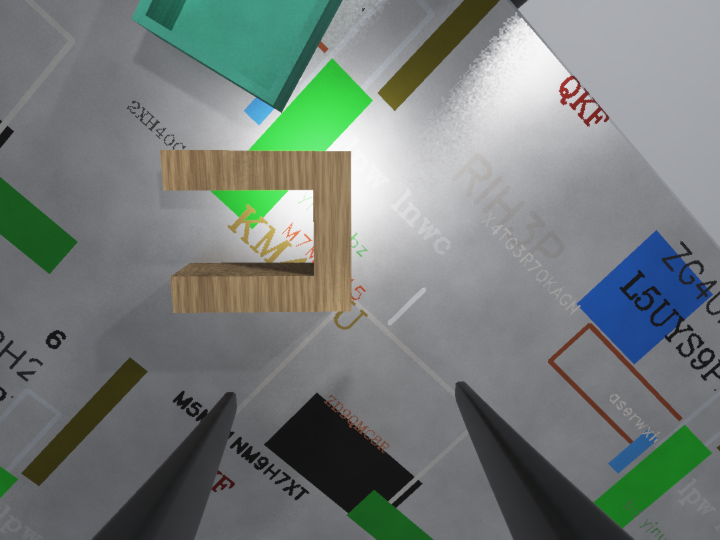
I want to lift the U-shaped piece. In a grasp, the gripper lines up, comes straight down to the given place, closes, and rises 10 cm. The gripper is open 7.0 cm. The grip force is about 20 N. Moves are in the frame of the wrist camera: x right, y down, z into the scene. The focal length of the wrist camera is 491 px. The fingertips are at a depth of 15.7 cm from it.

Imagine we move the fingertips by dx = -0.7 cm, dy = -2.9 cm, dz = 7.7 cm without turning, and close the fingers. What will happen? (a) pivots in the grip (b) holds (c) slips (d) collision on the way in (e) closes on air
d

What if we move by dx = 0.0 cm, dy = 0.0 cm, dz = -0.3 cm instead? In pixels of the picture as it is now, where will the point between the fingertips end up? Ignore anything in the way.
(346, 397)

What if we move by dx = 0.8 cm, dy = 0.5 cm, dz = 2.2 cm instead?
(370, 394)

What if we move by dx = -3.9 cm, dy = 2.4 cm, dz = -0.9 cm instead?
(215, 481)

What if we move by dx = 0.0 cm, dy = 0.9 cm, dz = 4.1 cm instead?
(349, 392)
